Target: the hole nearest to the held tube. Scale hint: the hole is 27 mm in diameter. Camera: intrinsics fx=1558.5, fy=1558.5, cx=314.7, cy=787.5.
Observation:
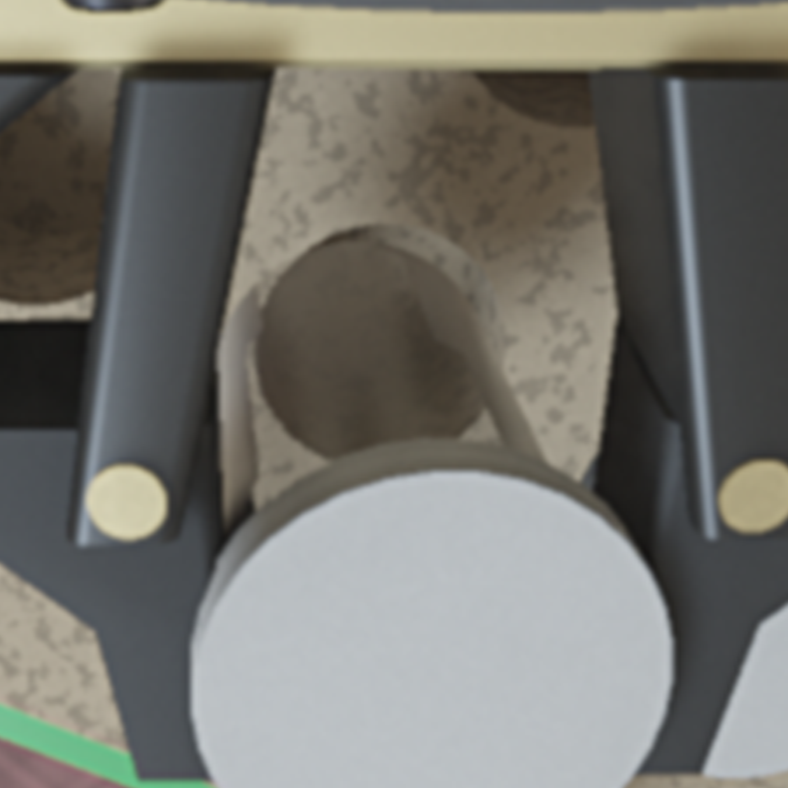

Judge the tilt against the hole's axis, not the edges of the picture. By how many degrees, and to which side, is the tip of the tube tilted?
2° to the left
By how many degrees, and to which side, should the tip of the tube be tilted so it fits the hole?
2° to the right
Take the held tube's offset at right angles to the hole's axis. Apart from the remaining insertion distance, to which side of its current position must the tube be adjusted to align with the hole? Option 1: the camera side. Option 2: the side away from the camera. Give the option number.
2
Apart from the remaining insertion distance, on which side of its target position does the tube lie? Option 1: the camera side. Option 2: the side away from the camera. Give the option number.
1
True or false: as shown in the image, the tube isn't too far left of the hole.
False
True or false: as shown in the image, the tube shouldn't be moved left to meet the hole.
True
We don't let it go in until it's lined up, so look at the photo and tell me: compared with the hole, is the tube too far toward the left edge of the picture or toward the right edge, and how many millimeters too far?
Toward the left edge, 3.3 mm
